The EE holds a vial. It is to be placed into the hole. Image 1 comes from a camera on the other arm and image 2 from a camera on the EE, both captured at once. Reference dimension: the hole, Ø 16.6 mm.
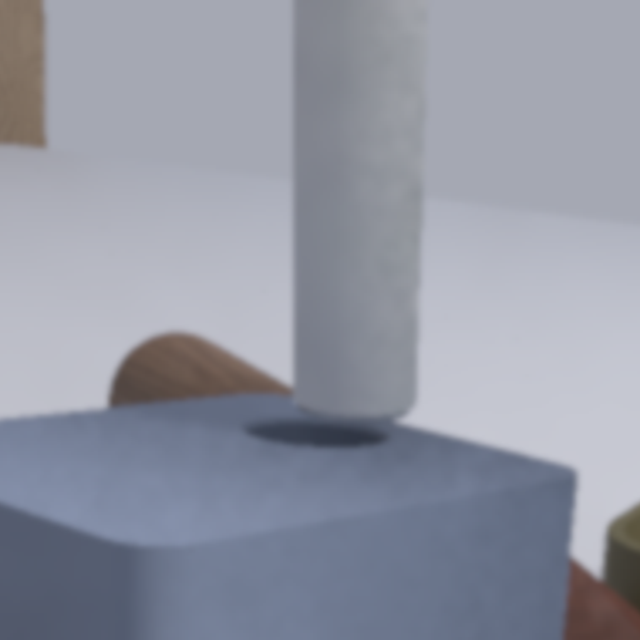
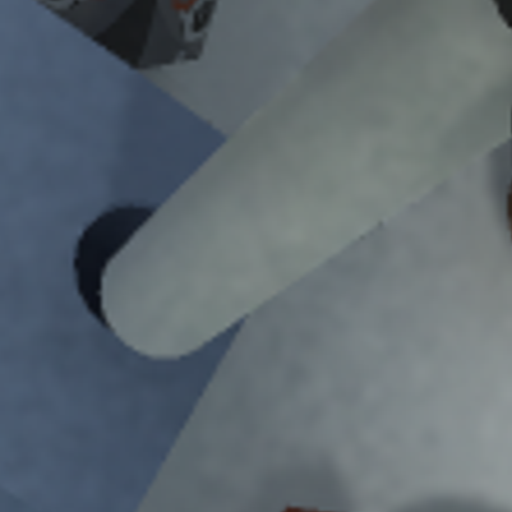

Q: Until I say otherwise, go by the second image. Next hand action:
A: Tilt the vial's back end 4.0 deg right, pivoting on its tip. Move the vial 0.8 mm left and 4.5 mm up in the image. Then guide it straight in.
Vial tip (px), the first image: (354, 408)
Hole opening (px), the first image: (315, 432)
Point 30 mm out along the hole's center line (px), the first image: (326, 167)
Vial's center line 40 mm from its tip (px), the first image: (360, 45)
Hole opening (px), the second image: (141, 270)
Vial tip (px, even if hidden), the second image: (158, 299)
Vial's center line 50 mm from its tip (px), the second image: (343, 145)
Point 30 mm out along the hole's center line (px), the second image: (253, 192)
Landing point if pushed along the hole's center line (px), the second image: (148, 306)
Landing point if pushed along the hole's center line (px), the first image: (353, 435)
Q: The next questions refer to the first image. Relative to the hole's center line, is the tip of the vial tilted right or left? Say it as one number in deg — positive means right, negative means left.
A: 2.0
